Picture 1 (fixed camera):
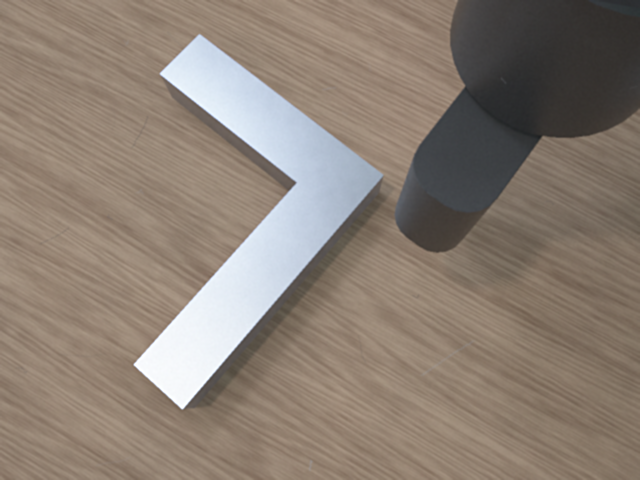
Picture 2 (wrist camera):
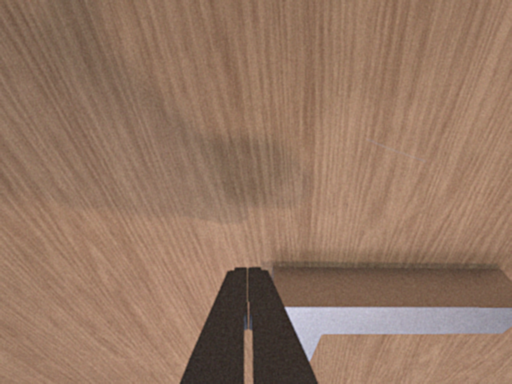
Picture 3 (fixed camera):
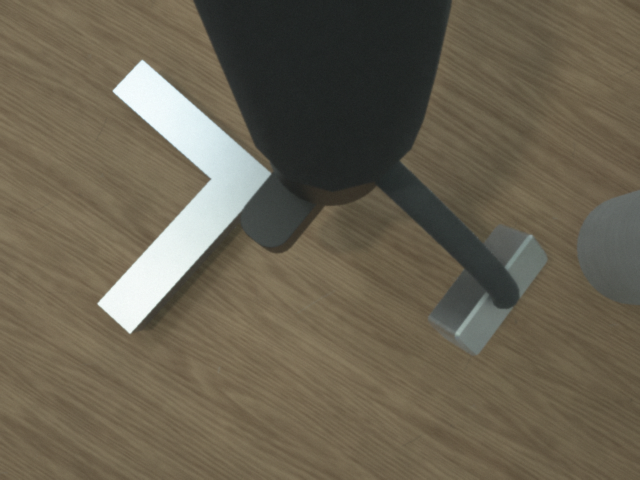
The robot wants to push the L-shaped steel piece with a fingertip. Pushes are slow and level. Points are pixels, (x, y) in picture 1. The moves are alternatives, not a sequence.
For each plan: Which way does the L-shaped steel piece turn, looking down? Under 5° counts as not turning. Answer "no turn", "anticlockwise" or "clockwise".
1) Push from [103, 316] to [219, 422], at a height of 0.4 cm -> anticlockwise
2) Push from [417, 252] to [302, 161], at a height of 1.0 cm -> anticlockwise
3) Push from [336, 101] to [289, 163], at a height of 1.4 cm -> no turn
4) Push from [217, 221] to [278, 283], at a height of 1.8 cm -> anticlockwise
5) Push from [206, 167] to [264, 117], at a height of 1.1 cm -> clockwise
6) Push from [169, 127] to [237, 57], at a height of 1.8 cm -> clockwise
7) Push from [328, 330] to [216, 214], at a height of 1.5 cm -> clockwise
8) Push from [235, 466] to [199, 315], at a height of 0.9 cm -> clockwise
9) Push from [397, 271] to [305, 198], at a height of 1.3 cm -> anticlockwise
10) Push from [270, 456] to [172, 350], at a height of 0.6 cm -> clockwise
